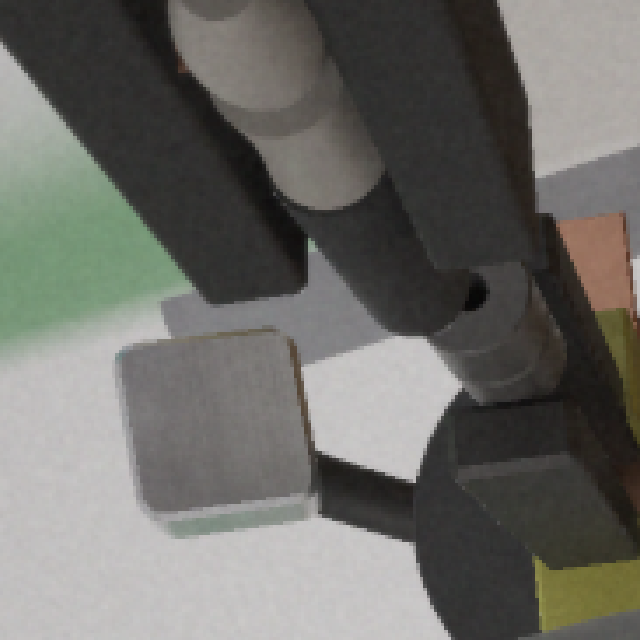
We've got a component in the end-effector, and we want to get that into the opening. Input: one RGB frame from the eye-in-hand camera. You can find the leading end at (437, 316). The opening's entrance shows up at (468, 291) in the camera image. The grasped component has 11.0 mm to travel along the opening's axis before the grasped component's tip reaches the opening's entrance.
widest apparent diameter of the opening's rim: 38 px
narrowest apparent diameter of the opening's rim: 36 px
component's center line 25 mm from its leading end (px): (370, 215)
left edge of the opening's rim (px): (449, 292)
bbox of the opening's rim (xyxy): [449, 273, 486, 310]
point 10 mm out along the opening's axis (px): (445, 256)
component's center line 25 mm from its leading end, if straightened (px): (359, 212)
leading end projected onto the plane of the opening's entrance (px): (463, 352)
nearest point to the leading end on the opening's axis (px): (442, 252)
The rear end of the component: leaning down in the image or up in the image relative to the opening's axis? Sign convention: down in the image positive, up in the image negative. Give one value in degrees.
0.6
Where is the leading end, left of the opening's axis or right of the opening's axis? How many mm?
0.5 mm left
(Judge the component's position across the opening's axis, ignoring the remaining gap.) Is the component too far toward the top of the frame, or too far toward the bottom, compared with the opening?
Too far toward the bottom
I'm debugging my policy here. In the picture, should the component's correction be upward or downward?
Upward
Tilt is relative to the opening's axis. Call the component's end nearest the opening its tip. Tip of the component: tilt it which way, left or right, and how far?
2.1° to the right
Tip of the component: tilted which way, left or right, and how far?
2.1° to the left
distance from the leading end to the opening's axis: 6.6 mm
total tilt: 2.2°
